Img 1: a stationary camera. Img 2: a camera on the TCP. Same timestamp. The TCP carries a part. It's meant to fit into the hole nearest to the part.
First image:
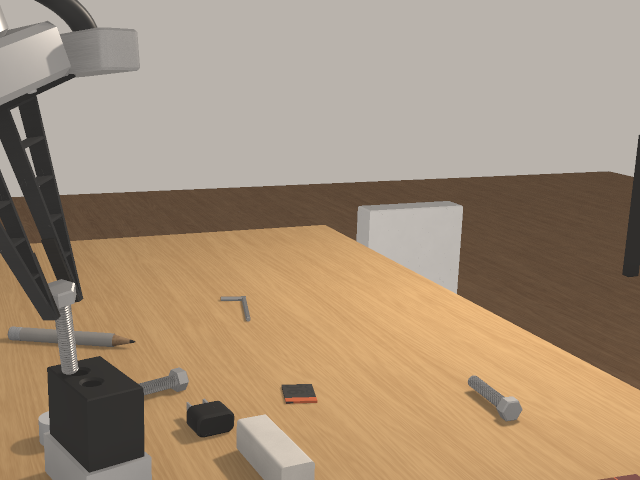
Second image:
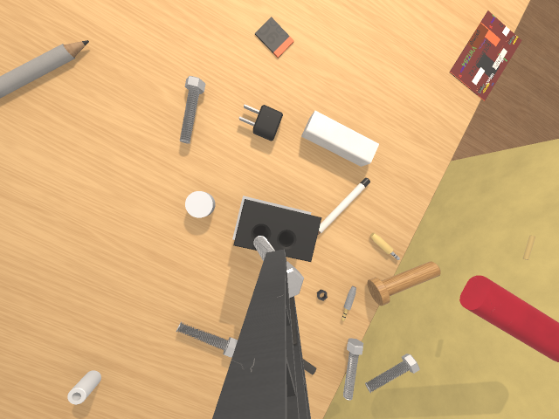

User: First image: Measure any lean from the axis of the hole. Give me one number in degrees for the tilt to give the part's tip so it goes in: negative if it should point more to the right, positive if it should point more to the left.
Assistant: +4°
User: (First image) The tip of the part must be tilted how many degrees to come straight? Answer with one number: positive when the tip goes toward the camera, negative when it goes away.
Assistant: +16°
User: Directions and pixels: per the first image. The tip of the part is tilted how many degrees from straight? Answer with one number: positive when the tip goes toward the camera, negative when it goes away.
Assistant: -16°
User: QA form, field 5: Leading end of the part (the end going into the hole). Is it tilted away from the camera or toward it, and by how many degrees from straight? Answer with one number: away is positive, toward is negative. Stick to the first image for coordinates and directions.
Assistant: 16°
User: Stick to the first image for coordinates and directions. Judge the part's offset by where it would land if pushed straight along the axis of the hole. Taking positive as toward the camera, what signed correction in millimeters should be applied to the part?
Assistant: -3 mm
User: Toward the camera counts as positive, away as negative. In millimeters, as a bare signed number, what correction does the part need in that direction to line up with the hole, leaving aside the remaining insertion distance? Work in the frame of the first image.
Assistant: -3
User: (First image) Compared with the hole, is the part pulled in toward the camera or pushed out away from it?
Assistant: Pulled in
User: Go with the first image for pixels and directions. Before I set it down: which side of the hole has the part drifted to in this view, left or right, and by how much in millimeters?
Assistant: Left, 5 millimeters
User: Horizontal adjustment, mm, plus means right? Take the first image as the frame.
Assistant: 5 mm
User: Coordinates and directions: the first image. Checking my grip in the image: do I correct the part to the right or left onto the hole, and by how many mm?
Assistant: Right, 5 mm
